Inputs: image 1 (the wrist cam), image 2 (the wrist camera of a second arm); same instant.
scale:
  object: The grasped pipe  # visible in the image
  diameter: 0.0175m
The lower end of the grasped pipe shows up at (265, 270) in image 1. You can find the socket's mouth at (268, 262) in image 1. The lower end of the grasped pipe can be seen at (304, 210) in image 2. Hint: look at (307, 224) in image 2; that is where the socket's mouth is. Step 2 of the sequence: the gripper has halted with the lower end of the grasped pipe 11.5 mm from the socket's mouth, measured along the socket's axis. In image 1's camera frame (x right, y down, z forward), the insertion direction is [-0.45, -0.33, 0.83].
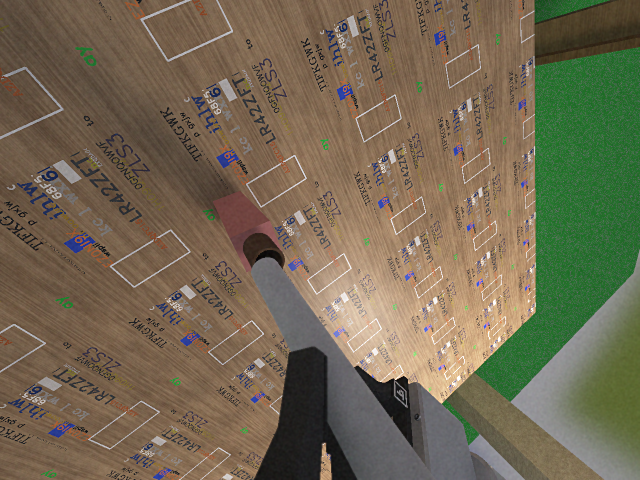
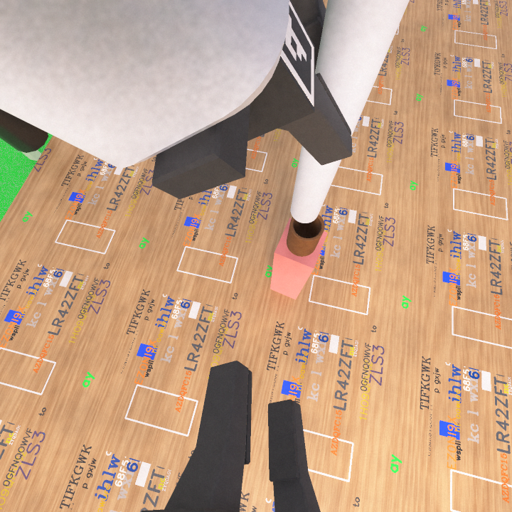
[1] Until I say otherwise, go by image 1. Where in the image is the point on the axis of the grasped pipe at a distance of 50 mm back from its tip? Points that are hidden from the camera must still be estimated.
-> (297, 321)
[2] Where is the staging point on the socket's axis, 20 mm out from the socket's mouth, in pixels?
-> (277, 276)
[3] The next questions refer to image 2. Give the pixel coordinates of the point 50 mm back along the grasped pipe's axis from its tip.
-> (318, 162)
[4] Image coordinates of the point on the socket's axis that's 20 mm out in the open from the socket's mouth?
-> (312, 209)
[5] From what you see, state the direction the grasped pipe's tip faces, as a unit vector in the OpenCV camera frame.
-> [0.03, 0.26, 0.96]
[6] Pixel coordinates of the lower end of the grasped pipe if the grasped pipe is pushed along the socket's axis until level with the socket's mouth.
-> (302, 218)
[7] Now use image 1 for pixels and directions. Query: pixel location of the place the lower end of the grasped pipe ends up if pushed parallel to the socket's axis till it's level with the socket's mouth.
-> (260, 262)
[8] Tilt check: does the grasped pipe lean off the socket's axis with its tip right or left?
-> left
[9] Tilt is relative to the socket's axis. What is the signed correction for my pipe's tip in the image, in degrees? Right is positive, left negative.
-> 2°
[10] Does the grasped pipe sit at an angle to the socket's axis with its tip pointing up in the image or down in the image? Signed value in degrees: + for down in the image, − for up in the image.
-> -4
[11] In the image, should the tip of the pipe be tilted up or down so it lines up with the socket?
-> down
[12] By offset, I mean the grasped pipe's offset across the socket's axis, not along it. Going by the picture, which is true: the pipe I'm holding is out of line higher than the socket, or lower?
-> higher
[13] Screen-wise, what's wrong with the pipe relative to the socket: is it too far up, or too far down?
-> It's too far up on the screen.
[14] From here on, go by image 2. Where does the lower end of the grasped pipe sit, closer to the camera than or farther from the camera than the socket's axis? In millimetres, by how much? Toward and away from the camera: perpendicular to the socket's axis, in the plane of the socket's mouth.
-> farther, 3.3 mm
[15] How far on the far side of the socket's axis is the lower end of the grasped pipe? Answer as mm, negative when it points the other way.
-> 3.3
